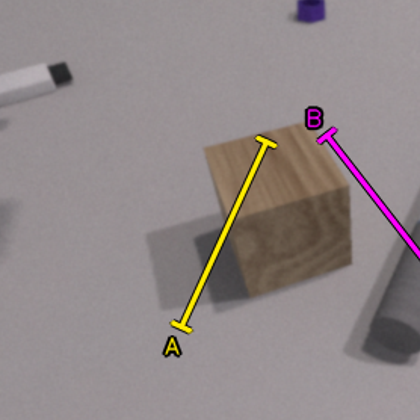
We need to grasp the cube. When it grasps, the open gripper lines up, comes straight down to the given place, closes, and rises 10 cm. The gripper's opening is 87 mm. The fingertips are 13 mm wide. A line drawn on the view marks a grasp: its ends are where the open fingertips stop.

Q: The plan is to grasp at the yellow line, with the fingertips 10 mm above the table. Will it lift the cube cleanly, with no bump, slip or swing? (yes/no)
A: no
